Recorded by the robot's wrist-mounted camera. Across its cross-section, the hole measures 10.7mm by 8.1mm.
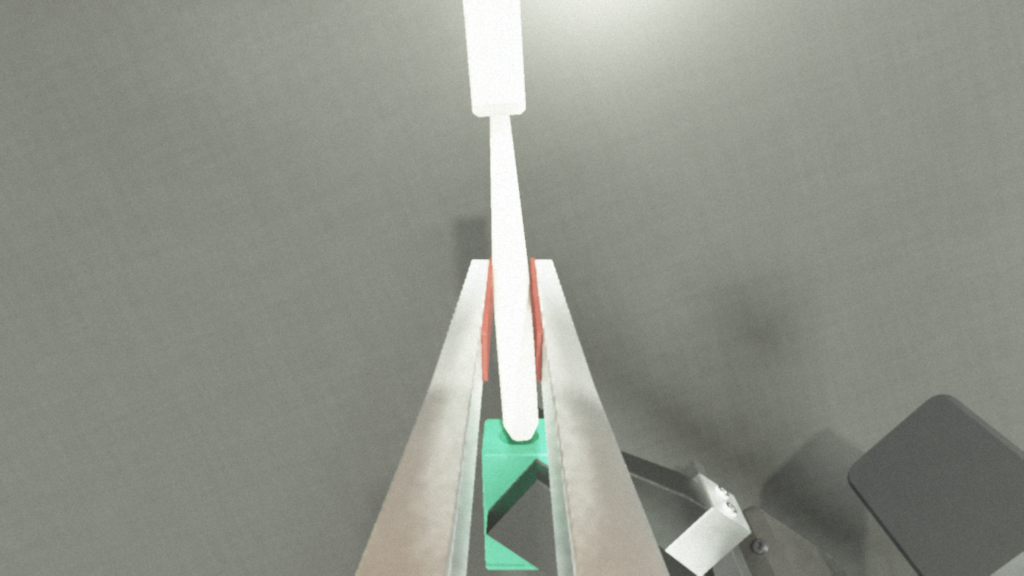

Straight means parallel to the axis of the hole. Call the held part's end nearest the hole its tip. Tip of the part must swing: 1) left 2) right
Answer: 1
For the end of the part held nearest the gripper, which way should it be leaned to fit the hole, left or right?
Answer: right
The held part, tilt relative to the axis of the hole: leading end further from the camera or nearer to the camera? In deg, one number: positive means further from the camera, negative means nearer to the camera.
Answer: -1
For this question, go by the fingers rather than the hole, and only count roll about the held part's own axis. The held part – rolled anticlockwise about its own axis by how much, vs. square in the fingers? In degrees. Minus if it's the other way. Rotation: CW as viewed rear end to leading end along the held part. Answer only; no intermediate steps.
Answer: 0
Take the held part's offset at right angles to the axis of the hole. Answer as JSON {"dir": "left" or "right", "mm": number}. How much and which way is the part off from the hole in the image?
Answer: {"dir": "right", "mm": 0.8}
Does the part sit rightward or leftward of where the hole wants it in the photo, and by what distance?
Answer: Rightward, 0.8 mm
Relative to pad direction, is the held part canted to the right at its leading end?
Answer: yes
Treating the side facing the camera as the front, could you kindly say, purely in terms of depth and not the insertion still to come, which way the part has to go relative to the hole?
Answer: Toward the back
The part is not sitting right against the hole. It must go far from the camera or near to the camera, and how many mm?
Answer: Far from the camera, by 2.5 mm.
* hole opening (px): [518, 435]
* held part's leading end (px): [521, 436]
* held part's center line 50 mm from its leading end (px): [509, 252]
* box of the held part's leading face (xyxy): [511, 431, 531, 440]
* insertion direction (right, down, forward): [0.01, 0.93, 0.36]
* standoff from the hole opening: 1.6 mm
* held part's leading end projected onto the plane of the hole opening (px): [521, 441]
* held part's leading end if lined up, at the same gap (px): [518, 430]
